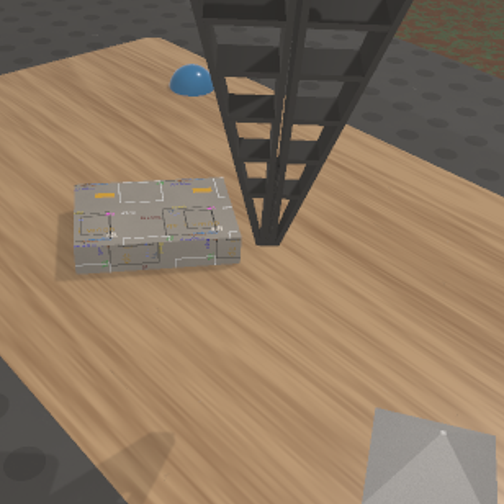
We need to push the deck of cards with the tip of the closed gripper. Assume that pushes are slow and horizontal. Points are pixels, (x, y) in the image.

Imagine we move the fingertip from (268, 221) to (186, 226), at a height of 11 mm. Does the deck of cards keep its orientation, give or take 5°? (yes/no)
no
